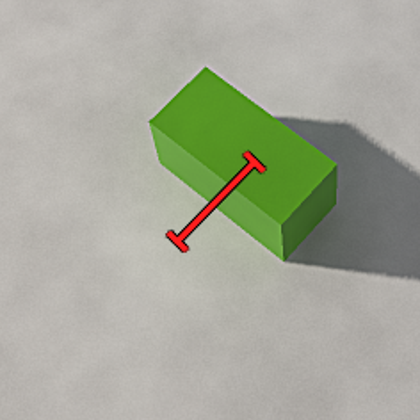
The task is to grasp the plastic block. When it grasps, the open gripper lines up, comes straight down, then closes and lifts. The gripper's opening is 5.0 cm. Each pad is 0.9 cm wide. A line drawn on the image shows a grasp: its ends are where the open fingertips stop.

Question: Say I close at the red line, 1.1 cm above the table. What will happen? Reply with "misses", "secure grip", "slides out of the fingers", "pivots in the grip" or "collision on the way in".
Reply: collision on the way in
